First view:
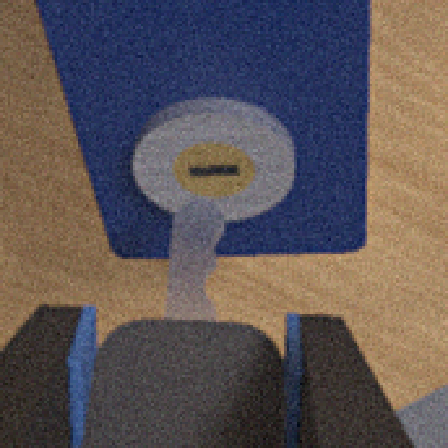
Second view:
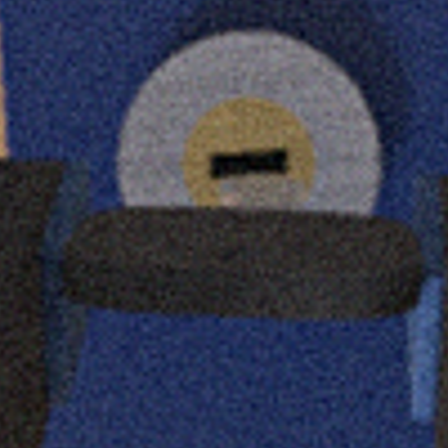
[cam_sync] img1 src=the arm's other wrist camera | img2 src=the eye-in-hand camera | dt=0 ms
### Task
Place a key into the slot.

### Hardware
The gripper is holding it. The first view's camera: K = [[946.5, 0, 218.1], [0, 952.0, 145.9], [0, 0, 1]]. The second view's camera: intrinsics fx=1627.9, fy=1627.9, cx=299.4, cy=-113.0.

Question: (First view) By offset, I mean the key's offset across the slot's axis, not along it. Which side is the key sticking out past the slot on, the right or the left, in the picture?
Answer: left
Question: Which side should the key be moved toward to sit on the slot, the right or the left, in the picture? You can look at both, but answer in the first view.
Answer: right
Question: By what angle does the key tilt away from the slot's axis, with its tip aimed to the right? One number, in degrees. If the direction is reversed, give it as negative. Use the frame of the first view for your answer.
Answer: 0.1
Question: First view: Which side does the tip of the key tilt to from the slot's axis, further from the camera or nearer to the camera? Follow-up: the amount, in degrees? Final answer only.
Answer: nearer, 0.1 degrees
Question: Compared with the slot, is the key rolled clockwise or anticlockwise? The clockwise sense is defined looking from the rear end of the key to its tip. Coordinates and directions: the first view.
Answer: clockwise
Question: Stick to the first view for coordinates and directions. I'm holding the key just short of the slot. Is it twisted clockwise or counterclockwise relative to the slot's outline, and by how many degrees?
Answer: Clockwise, 6.4 degrees.
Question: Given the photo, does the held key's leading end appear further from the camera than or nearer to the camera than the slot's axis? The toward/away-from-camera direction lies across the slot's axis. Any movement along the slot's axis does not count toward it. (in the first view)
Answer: nearer
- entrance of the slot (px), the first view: [213, 170]
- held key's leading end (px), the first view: [200, 204]
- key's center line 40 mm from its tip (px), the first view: [185, 432]
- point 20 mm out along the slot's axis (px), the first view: [208, 266]
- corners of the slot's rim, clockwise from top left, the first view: [187, 166], [238, 164], [239, 174], [189, 176]
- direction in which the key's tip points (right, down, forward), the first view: [0.04, -0.73, 0.68]
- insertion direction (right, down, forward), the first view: [0.04, -0.73, 0.68]
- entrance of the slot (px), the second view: [248, 163]
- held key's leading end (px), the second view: [263, 187]
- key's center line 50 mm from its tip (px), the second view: [236, 293]
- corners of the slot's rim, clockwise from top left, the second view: [207, 153], [288, 147], [290, 173], [209, 179]
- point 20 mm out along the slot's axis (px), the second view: [239, 192]
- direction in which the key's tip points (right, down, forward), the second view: [0.01, 0.03, 1.00]
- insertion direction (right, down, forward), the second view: [0.02, 0.03, 1.00]
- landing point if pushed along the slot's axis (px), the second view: [266, 175]
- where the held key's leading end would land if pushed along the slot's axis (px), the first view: [202, 165]
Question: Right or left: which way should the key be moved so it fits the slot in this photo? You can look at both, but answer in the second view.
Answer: left
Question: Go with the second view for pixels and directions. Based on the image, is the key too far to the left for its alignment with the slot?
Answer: No
